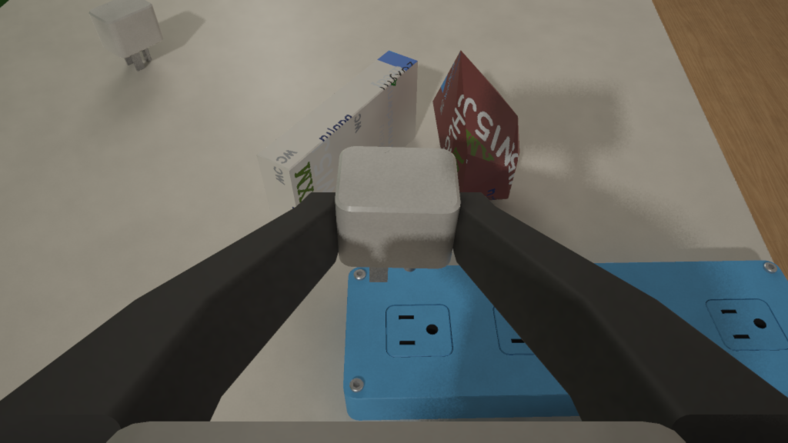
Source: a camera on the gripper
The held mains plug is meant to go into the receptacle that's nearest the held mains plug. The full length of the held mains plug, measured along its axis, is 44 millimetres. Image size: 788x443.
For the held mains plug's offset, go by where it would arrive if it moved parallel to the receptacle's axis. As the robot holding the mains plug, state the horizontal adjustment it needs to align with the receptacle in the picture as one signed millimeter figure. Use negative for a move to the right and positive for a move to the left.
-10.6 mm

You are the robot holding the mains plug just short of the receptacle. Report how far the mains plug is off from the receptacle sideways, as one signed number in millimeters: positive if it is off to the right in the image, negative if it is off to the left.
-10.6 mm

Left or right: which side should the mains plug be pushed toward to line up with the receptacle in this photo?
right

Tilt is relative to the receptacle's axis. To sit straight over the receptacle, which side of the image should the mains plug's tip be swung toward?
Right

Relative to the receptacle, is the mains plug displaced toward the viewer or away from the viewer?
Toward the viewer

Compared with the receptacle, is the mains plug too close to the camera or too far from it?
Too close

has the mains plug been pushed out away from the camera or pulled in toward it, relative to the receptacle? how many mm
pulled in toward the camera, 5.9 mm
